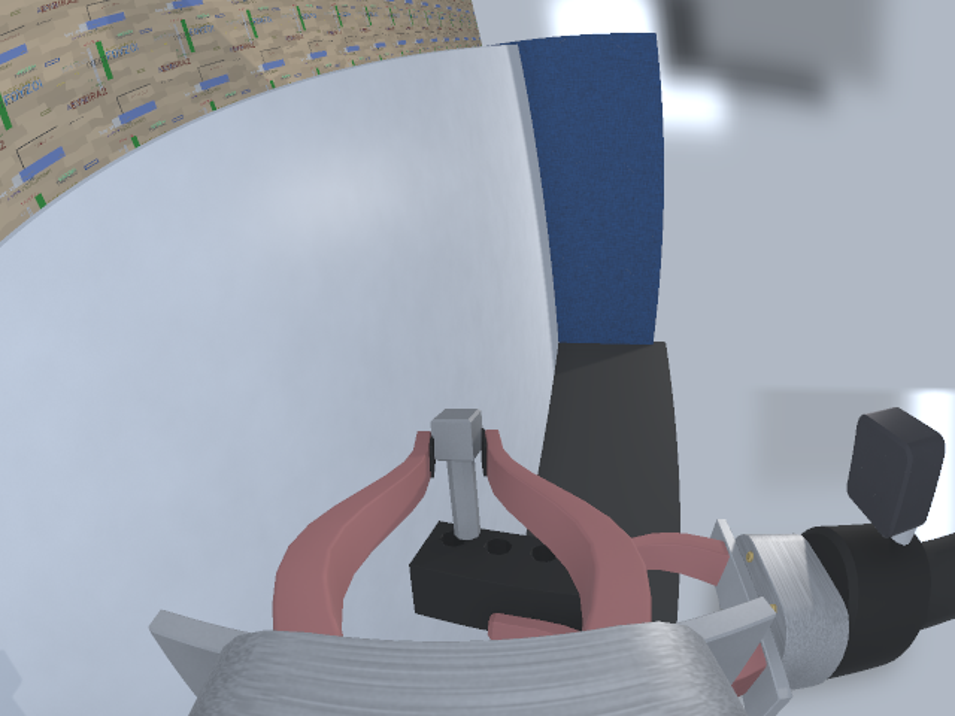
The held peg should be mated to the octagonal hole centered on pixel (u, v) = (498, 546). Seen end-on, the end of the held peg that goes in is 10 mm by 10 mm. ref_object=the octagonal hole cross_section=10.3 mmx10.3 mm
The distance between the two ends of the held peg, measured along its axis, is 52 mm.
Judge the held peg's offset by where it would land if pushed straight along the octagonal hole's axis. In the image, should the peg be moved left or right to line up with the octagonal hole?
Right
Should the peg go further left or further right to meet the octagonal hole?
right
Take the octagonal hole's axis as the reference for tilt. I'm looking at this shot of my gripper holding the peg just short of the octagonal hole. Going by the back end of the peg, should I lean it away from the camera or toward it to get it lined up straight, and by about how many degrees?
Toward the camera, 4°
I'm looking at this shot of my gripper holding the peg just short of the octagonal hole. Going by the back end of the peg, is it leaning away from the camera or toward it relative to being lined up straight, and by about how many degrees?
Away from the camera, 4°
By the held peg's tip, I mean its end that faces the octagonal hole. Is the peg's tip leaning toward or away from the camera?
It's leaning toward the camera.
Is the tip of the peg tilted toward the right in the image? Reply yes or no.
yes
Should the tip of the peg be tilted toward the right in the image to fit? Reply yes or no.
no
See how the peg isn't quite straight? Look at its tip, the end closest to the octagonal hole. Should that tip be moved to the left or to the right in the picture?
Left
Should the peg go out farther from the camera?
No
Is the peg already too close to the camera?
No
